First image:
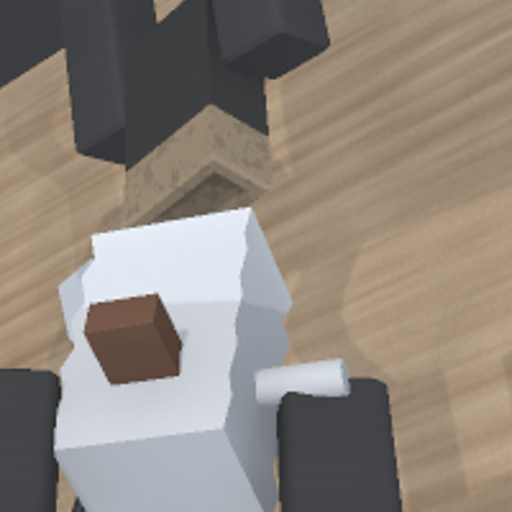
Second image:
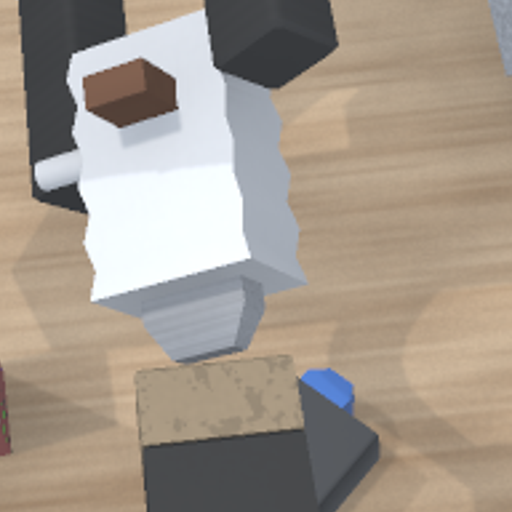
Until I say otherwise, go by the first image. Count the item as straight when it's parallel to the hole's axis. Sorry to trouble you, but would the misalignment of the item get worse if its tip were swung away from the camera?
Yes
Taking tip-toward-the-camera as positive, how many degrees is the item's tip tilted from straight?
-8 degrees
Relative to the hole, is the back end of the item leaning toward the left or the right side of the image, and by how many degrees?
Toward the left side, 7 degrees
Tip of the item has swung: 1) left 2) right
2
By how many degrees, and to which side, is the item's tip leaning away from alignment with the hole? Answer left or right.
7 degrees, right
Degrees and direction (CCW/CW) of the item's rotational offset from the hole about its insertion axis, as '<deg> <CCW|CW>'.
30 CW
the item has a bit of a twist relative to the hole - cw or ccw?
cw
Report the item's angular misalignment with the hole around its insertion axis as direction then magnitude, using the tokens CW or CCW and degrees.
CW 30
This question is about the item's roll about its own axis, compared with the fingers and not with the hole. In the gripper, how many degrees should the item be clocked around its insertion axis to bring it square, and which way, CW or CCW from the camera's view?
20° CW
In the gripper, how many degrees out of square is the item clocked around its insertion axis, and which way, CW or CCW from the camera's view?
20° CCW
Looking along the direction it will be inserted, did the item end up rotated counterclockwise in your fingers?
Yes
